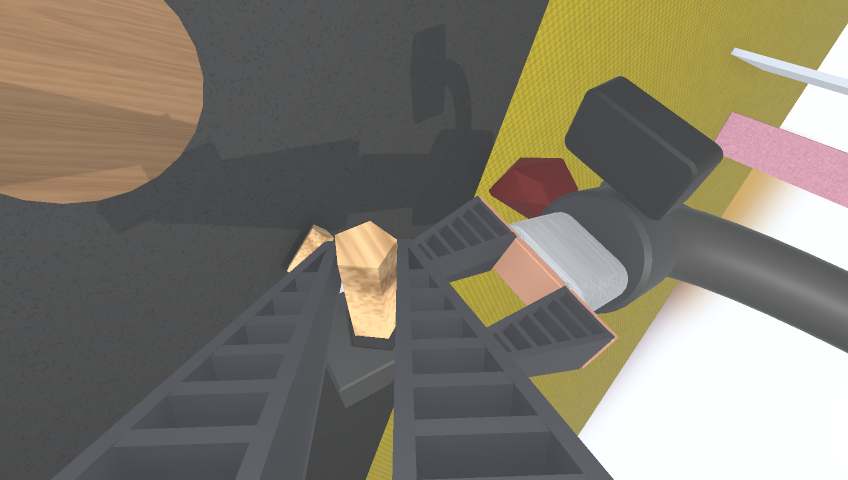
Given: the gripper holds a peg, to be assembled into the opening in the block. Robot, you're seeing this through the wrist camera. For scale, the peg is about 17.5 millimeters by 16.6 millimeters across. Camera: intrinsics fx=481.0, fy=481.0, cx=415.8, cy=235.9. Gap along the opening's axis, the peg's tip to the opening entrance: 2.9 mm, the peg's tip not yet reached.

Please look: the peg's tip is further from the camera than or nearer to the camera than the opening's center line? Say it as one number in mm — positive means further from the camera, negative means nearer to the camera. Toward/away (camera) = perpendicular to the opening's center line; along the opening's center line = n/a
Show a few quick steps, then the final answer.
Tip at (376, 316), opening at (375, 322)
Gap along the axis ≈ 2.9 mm
Pushed straight in, it lands at (376, 320)
Its miss has a component of 1.0 px further from the camera
Scale that way ≈ 2.75 px/mm
Offset = 1.0 / 2.75 = 0.4 mm
=> 0.4
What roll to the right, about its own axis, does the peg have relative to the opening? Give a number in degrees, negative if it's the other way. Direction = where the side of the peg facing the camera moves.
-1
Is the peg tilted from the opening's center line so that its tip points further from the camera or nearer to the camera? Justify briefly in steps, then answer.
If it were straight, the peg would be seen about 27° from end-on
It's seen about 33° from end-on
Its back end leans 33 - 27 = 6° further from the camera, so its tip points nearer to the camera
=> Nearer
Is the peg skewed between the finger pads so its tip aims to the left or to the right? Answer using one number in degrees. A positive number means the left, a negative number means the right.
-2
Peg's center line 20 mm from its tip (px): (369, 279)
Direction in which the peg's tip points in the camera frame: [0.03, 0.67, 0.74]
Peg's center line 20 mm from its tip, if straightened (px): (371, 286)
